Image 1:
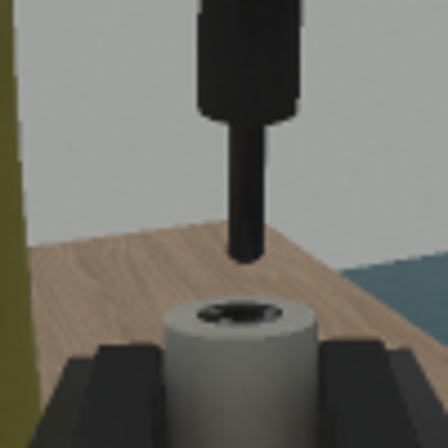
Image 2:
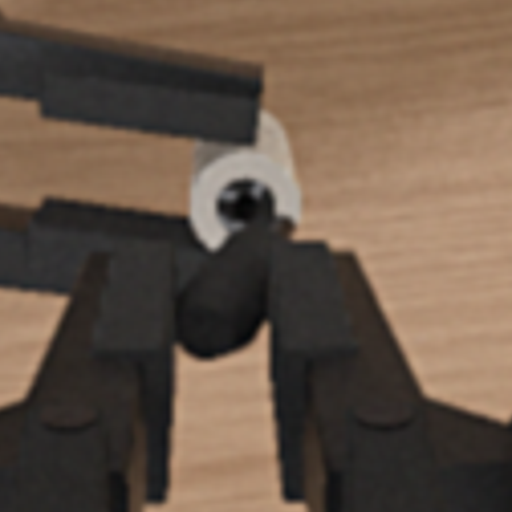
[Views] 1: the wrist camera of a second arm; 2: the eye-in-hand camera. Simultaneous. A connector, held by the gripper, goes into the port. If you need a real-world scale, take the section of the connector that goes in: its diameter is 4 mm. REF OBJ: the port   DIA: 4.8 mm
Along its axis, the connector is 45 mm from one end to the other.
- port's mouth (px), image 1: (239, 314)
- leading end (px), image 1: (245, 258)
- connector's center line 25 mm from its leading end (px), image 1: (249, 45)
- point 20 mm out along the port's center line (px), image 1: (235, 131)
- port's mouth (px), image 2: (245, 207)
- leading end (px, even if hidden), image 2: (283, 225)
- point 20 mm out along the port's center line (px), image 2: (249, 247)
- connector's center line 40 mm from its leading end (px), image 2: (214, 320)
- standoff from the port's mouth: 4.9 mm
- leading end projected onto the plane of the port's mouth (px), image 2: (281, 216)
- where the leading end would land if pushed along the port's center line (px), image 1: (246, 301)

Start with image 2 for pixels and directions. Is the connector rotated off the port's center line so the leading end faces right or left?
right

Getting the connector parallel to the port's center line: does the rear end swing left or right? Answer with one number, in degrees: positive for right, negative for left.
+14

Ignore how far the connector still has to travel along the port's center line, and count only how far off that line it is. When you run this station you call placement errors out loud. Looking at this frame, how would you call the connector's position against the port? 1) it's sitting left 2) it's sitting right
2

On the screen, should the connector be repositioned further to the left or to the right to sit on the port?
It should be repositioned further to the left.

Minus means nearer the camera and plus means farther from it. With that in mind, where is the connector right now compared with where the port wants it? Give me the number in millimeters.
+2.2 mm

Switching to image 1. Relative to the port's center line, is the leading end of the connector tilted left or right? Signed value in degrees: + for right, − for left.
-2

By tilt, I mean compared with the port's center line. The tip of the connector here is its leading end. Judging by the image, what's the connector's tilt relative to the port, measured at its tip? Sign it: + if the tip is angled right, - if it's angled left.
-2°
